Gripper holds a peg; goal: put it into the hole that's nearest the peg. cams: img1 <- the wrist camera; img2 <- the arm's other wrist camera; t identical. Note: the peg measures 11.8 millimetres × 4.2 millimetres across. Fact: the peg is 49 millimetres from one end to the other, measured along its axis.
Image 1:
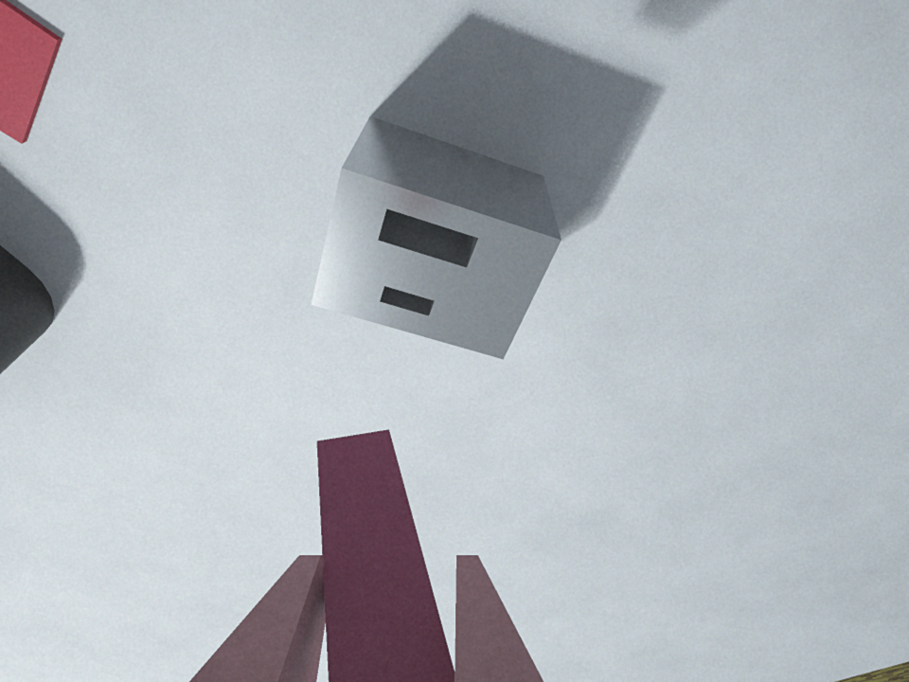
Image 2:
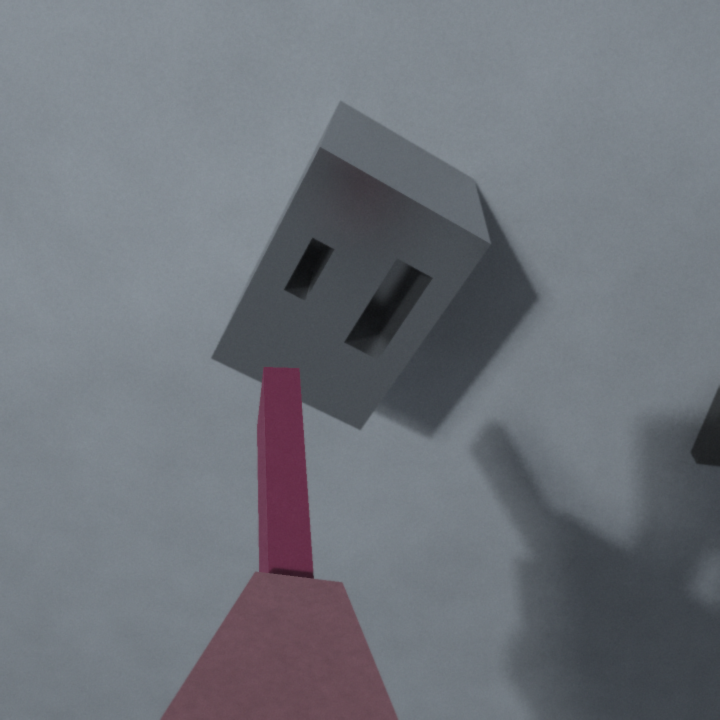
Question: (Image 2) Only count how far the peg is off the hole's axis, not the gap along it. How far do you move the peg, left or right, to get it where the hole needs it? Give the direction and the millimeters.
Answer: 1.0 mm left

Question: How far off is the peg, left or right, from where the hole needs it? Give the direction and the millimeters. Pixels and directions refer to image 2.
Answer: 1.0 mm right

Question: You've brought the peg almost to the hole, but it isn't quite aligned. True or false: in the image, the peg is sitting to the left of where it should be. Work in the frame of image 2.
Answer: False

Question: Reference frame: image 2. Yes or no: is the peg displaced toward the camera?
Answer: Yes

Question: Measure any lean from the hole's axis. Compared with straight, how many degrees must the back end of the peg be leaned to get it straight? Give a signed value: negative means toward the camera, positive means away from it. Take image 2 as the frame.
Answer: -14.2°

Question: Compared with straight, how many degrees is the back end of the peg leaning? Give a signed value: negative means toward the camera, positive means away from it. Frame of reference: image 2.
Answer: +14.2°

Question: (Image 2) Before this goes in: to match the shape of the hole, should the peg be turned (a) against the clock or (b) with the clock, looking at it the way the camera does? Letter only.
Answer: b

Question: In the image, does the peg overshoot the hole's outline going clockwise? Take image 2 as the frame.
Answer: No.

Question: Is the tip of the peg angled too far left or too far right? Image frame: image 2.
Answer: Too far left

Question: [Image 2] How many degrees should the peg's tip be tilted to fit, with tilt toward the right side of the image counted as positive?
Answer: 14.4°
